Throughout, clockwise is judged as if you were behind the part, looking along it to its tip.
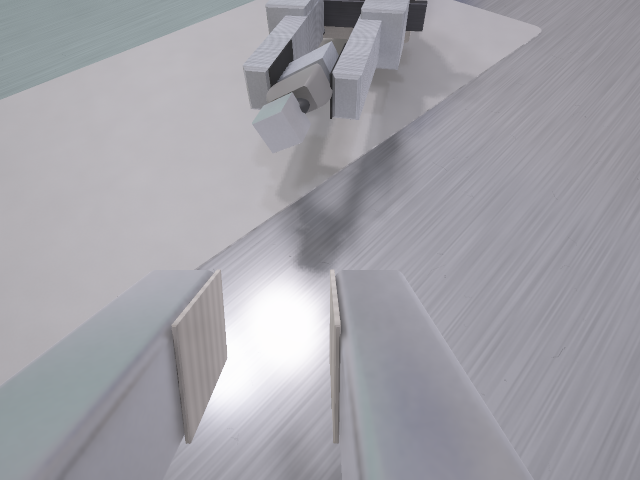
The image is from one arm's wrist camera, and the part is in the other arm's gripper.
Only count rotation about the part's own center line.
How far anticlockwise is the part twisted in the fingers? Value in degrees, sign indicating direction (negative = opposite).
-28.0
